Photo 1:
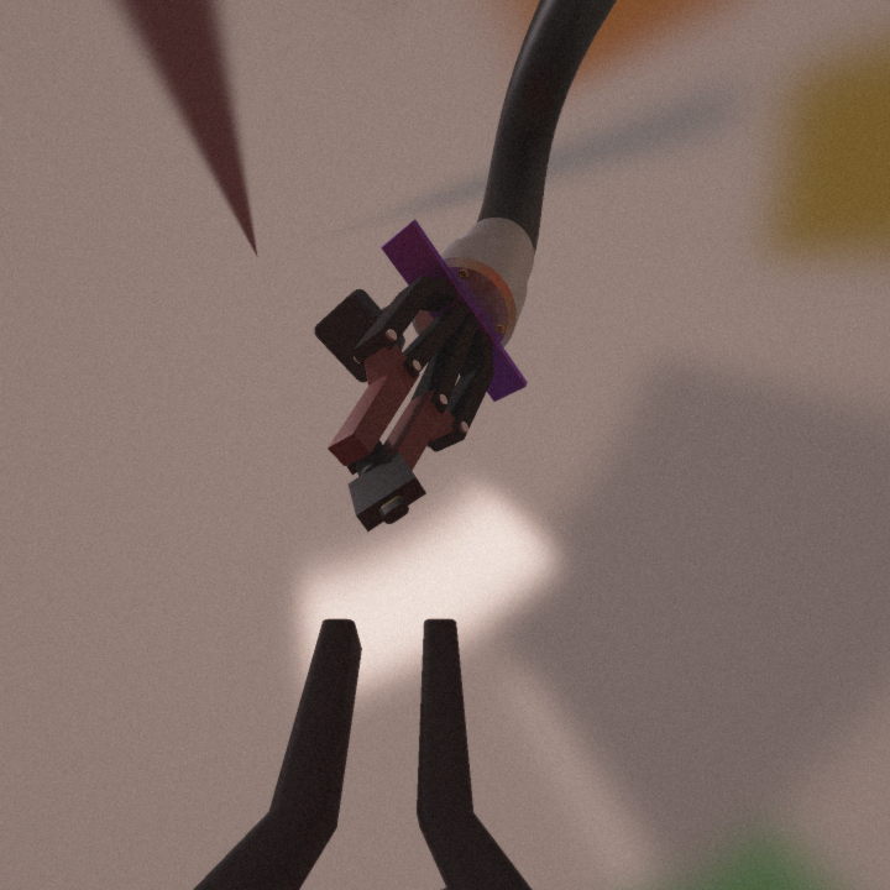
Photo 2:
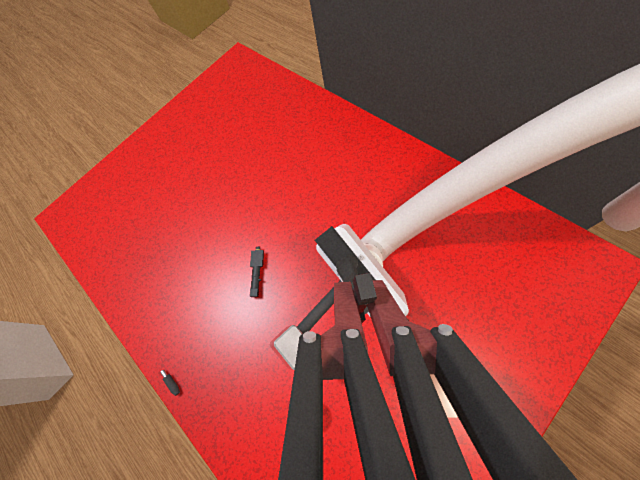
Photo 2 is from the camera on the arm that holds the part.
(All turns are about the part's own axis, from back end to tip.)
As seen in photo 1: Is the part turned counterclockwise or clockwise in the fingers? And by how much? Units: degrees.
Clockwise, 8.0°
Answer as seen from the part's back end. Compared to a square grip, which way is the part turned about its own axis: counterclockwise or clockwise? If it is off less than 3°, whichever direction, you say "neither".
Counterclockwise
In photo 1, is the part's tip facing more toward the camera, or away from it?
Toward
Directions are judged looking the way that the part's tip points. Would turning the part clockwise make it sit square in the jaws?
Yes
